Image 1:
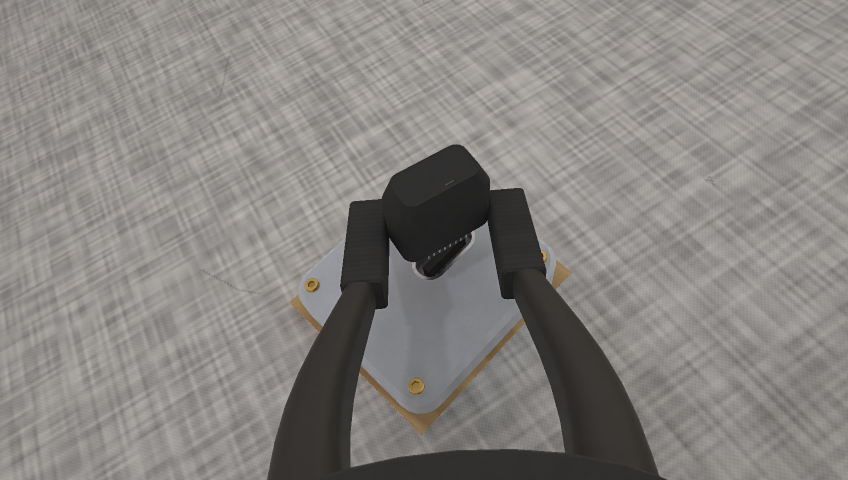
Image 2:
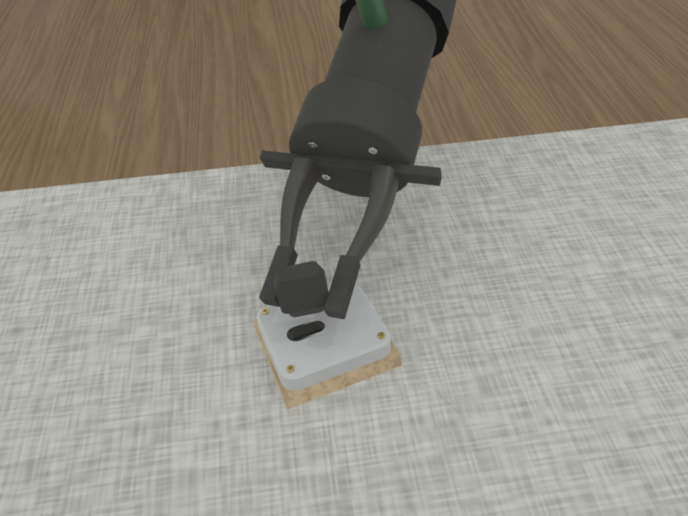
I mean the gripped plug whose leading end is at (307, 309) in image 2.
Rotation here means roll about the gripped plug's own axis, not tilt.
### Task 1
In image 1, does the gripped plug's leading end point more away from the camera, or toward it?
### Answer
away

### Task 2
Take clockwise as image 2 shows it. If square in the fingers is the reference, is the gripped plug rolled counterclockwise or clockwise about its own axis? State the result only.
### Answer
counterclockwise
